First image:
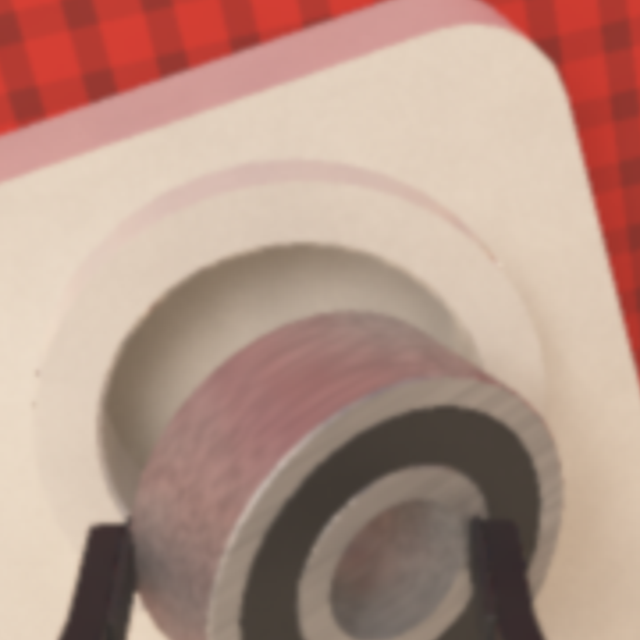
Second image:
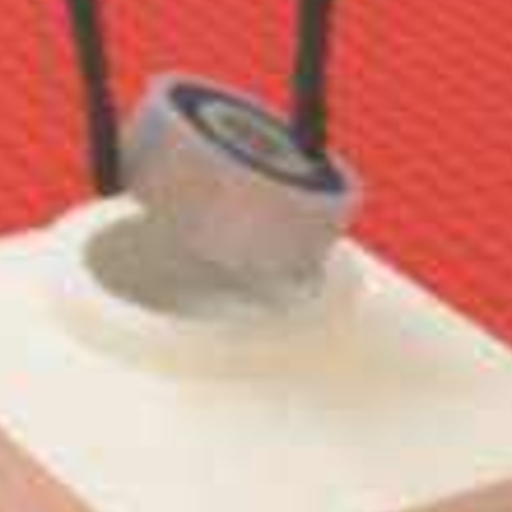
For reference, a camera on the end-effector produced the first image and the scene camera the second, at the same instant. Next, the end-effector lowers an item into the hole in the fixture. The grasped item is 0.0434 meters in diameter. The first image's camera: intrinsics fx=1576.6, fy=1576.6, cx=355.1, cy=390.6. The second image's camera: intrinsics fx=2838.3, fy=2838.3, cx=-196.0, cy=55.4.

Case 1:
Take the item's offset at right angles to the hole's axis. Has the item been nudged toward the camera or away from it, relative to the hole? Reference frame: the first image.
Away from it

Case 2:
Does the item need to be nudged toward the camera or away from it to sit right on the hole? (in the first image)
Toward it

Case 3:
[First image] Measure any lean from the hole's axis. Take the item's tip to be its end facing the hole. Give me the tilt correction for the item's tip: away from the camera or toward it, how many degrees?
Away from the camera, 8°

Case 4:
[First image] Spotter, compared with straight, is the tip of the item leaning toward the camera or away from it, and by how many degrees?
Toward the camera, 8°

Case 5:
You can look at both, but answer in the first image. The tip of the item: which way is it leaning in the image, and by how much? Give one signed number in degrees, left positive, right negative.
23°

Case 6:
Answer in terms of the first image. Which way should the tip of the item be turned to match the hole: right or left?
Right
